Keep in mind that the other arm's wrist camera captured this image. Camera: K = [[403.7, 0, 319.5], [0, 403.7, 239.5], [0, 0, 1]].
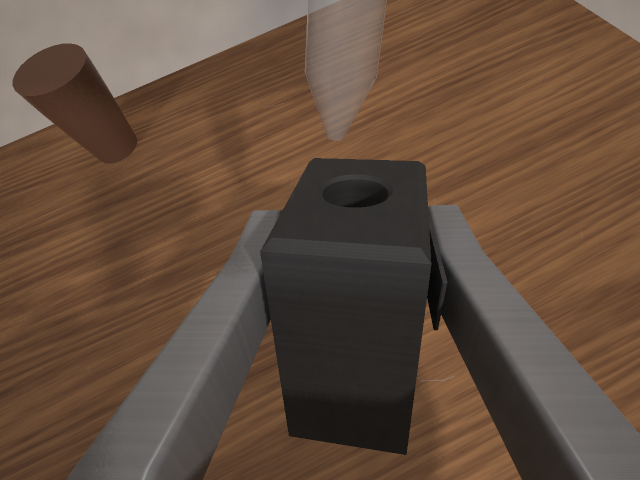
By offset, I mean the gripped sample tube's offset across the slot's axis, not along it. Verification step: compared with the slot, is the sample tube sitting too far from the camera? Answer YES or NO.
YES
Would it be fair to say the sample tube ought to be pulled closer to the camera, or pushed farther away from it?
pulled
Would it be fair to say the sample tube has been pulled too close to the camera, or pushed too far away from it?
pushed
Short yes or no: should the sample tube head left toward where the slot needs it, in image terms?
No
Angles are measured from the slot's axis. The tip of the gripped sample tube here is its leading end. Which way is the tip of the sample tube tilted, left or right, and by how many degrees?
Left, 6.4 degrees
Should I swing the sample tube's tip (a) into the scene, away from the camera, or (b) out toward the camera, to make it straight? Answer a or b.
a
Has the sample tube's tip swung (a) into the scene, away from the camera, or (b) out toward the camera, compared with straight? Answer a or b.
b
